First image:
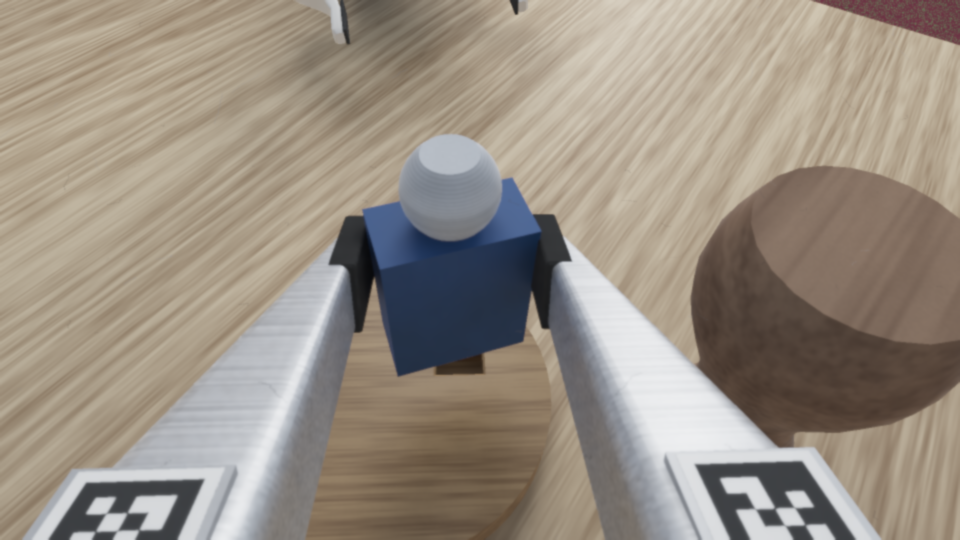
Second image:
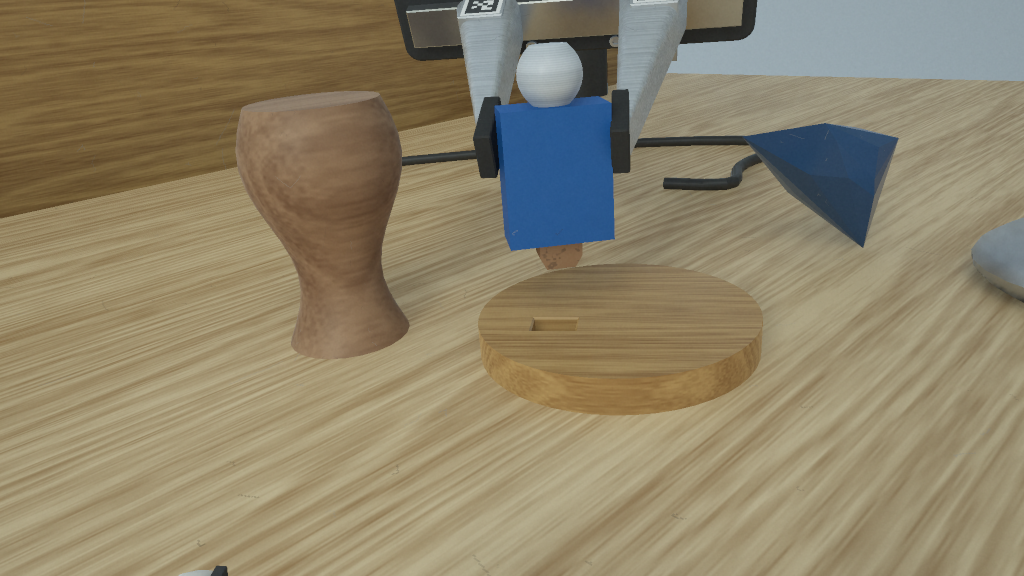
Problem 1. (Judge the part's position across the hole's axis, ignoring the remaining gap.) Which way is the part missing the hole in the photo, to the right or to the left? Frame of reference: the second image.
It's missing it to the right.
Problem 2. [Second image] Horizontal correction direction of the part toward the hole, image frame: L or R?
L
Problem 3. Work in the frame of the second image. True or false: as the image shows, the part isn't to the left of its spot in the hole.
True
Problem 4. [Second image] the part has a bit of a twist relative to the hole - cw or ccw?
ccw
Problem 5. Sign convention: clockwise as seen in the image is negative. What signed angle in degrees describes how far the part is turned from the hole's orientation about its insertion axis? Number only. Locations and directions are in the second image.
16
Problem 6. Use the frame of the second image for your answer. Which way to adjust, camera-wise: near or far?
Near.
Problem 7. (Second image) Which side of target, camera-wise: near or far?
Far.
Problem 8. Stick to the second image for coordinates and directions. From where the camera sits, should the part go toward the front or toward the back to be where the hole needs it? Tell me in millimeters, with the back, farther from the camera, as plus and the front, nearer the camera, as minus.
-7.3 mm
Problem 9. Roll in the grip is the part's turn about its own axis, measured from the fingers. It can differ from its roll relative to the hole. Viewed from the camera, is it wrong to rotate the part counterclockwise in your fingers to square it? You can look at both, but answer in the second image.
Yes
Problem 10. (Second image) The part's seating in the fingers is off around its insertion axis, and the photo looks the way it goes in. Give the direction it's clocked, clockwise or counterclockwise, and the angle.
counterclockwise, 16°
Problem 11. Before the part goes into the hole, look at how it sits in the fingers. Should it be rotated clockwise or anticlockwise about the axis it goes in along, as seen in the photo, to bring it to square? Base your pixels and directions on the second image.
It should be rotated clockwise.
